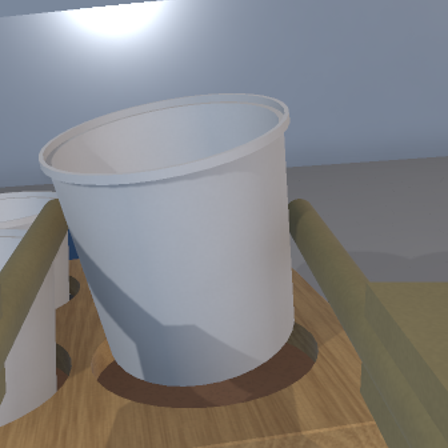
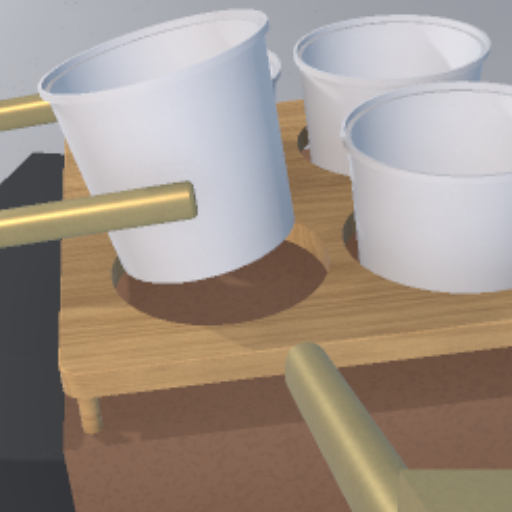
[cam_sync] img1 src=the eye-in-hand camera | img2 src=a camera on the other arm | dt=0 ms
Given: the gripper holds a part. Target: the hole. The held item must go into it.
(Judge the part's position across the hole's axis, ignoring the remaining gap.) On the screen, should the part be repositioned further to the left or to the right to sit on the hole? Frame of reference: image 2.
It should be repositioned further to the right.
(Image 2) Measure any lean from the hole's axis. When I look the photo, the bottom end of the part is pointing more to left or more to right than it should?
right
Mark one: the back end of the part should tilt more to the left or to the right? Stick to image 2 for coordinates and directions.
right
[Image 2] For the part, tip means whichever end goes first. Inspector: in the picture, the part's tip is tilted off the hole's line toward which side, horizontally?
Right
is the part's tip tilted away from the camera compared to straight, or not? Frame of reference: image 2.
no
